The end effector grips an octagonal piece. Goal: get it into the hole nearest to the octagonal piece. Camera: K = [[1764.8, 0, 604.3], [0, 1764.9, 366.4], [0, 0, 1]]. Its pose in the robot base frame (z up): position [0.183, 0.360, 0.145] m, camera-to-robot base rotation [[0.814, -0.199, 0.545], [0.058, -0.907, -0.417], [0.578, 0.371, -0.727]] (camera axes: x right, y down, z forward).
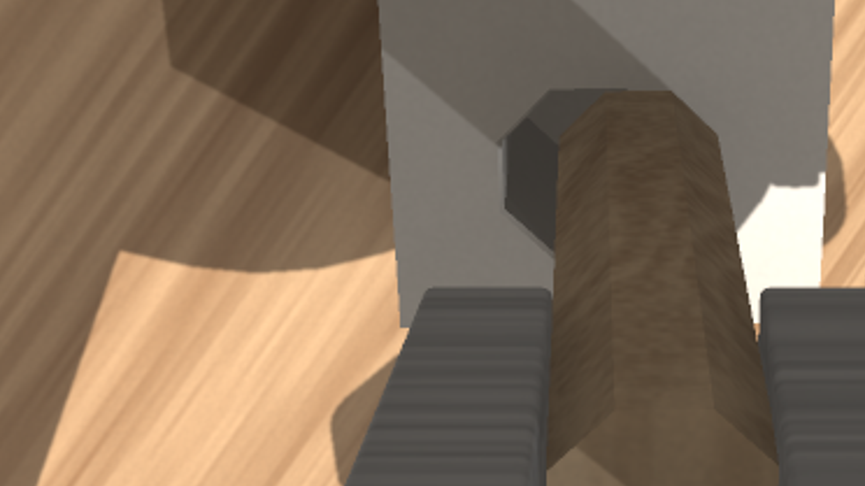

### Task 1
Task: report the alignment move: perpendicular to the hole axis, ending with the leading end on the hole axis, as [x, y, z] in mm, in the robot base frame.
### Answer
[-4.0, -1.3, -2.8]

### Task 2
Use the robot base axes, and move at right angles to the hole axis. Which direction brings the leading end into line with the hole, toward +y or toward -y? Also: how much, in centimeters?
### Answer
0.13 cm -y

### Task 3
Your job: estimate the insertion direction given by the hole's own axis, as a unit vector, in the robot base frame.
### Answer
[0.56, 0.05, -0.82]

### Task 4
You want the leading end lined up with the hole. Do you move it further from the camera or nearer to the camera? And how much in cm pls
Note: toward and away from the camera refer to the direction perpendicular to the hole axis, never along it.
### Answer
0.08 cm further

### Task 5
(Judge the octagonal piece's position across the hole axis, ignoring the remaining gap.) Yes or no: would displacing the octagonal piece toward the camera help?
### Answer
No

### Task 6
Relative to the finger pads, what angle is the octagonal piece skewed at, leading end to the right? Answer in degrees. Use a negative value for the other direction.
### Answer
-2

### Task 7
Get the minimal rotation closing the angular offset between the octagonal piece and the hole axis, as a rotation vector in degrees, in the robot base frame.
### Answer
[0, 0, 0]

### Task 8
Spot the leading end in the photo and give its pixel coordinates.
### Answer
(638, 166)

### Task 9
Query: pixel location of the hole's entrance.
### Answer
(588, 175)

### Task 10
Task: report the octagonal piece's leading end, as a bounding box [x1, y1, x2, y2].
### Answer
[559, 90, 717, 239]

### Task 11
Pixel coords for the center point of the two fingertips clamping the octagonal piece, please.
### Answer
(655, 374)

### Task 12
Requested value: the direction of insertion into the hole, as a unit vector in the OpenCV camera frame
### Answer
[-0.01, -0.46, 0.89]

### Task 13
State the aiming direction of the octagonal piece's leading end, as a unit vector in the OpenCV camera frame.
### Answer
[-0.01, -0.46, 0.89]

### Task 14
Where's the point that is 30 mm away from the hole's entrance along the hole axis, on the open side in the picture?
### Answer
(590, 303)

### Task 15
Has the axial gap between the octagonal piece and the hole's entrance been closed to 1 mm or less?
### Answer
yes

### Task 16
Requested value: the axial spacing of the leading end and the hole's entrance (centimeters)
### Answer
0.02

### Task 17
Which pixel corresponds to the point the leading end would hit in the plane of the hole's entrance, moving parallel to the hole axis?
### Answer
(638, 165)
